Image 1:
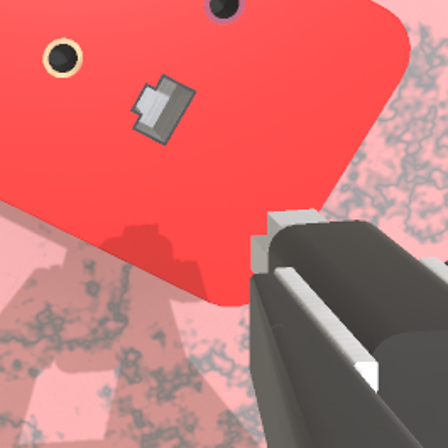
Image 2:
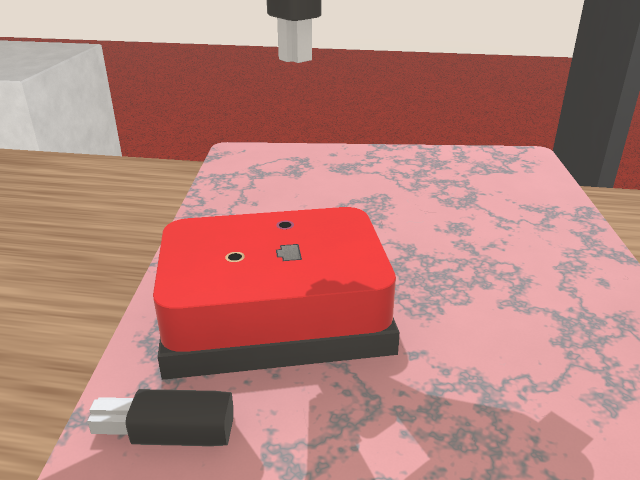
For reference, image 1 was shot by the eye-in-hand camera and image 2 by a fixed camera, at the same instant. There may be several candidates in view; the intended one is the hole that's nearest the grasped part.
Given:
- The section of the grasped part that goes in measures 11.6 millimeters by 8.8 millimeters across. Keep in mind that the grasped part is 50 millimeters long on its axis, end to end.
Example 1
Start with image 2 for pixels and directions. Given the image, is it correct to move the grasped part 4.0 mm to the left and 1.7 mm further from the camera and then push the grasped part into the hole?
No. Roll the grasped part 31° clockwise, as seen from its tail end. Then make that move, and guide it straight in.
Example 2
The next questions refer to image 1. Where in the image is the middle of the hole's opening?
(164, 110)
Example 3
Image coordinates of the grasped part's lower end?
(289, 249)
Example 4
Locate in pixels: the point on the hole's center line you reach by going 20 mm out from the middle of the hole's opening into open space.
(182, 129)
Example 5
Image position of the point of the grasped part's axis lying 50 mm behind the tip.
(437, 407)
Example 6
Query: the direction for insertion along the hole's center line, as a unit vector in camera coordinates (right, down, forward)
[0.00, -0.27, 0.96]
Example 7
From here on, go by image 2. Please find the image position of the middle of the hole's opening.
(290, 252)
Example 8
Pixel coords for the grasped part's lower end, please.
(295, 58)
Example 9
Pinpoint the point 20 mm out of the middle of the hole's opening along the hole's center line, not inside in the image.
(289, 212)
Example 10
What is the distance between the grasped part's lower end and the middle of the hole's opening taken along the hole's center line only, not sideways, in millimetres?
84.8 mm
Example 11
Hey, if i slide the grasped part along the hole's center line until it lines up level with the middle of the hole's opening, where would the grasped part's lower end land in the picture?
(299, 254)
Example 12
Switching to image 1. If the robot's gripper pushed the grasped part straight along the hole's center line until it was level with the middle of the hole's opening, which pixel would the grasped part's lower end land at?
(174, 126)
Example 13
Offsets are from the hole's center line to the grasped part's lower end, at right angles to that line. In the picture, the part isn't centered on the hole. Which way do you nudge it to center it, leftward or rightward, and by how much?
Leftward, 2.5 mm
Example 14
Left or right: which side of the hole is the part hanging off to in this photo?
right
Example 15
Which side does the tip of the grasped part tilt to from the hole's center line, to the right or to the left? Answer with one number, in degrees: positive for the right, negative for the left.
0
